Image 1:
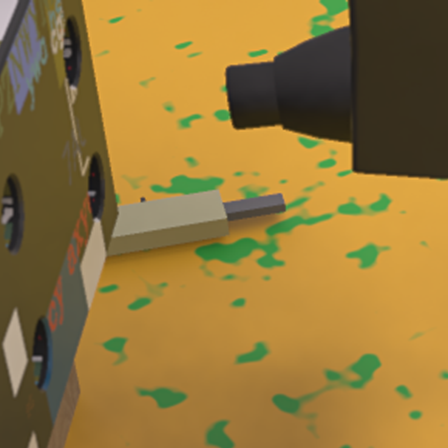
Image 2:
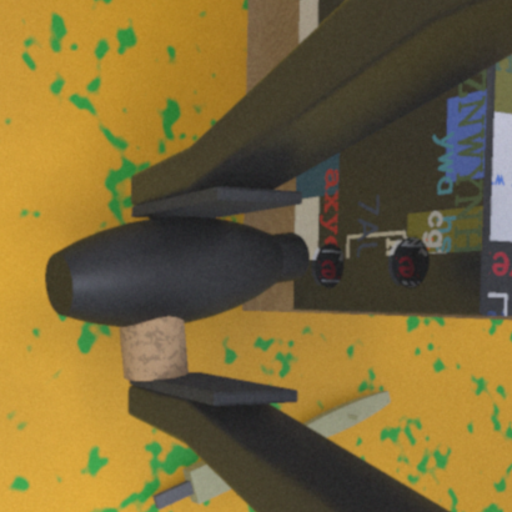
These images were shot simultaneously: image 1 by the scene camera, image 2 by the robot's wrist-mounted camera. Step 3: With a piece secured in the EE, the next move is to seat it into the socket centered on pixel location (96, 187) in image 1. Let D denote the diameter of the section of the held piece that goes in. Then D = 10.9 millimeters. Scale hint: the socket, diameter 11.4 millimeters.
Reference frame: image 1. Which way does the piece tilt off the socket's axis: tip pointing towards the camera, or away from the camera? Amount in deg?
4° towards

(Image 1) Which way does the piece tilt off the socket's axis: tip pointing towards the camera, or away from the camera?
Towards

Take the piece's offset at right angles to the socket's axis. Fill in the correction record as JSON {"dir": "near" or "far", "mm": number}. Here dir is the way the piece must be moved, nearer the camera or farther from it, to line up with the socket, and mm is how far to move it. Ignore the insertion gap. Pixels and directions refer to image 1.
{"dir": "far", "mm": 11.5}

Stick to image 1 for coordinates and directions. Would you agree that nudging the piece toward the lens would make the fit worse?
Yes

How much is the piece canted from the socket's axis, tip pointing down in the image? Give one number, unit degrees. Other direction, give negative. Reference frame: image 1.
7
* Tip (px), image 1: [230, 98]
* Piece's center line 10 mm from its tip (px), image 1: [288, 92]
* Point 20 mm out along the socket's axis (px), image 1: [209, 188]
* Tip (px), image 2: [293, 256]
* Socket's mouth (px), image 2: [327, 265]
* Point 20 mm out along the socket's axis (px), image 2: [263, 263]
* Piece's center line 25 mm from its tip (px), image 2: [202, 267]
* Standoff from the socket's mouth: 25.8 mm
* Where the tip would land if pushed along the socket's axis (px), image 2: [382, 259]
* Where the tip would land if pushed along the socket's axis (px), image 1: [79, 96]

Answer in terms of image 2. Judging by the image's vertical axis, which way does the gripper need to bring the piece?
Down

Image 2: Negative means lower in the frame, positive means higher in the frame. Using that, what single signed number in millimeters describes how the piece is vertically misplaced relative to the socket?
+1.9 mm
